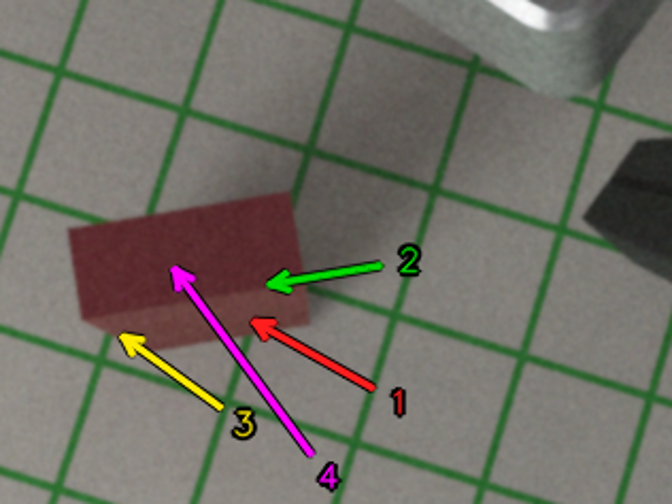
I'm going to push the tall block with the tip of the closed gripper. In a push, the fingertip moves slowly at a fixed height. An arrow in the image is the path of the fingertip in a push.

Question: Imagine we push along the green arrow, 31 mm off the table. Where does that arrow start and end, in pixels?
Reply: From (379, 265) to (270, 284)

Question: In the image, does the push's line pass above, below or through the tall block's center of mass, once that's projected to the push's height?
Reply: Through it

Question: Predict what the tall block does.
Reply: It slides along with almost no turn.
